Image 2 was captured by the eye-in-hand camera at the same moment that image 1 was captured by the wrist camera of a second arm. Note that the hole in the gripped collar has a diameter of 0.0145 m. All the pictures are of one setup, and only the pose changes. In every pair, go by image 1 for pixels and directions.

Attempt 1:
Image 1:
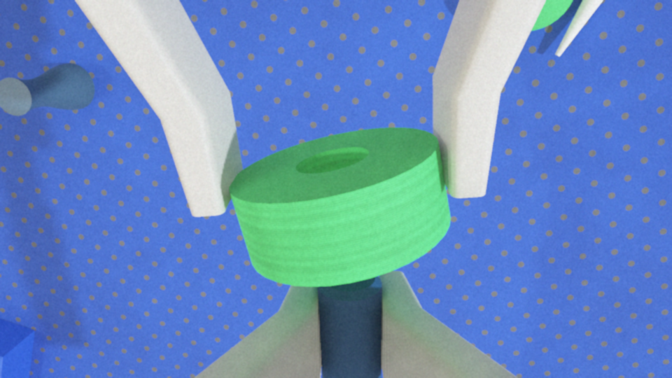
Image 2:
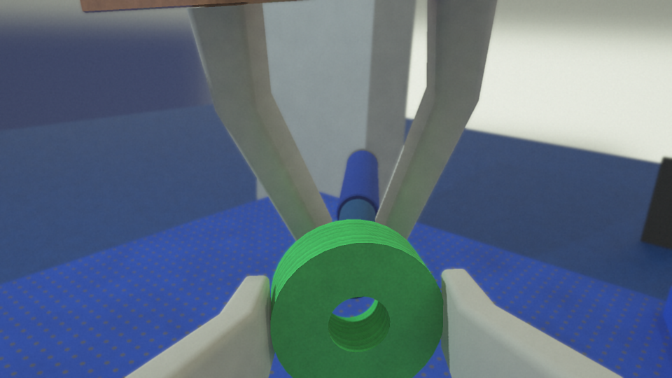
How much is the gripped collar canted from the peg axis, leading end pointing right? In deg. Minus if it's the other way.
11
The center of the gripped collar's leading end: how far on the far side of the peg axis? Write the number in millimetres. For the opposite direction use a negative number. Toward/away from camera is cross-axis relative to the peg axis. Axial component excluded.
-2
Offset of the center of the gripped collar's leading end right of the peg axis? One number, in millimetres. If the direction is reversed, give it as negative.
0
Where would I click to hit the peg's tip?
(349, 277)
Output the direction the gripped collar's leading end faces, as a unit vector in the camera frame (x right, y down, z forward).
[0.22, 0.92, 0.33]

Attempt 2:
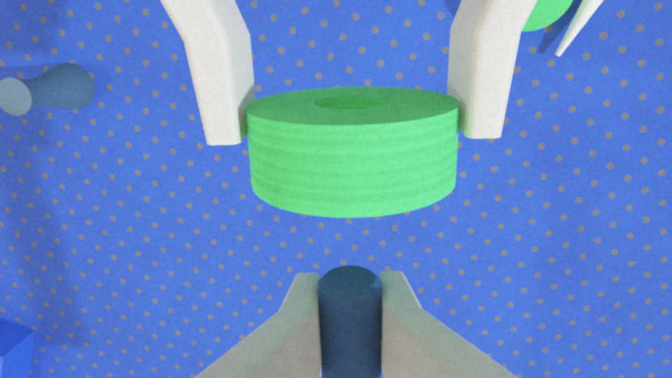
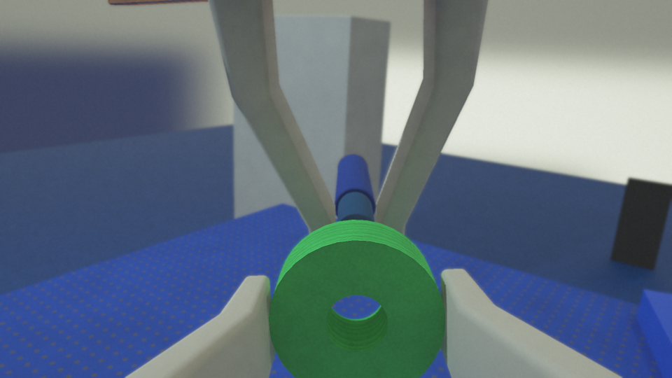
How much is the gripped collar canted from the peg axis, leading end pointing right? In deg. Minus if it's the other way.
0
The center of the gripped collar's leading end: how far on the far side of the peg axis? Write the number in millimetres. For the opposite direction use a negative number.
2
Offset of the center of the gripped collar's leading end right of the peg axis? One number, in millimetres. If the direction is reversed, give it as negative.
1
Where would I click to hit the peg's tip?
(349, 277)
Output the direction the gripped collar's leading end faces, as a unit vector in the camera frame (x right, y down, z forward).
[0.03, 0.94, 0.34]
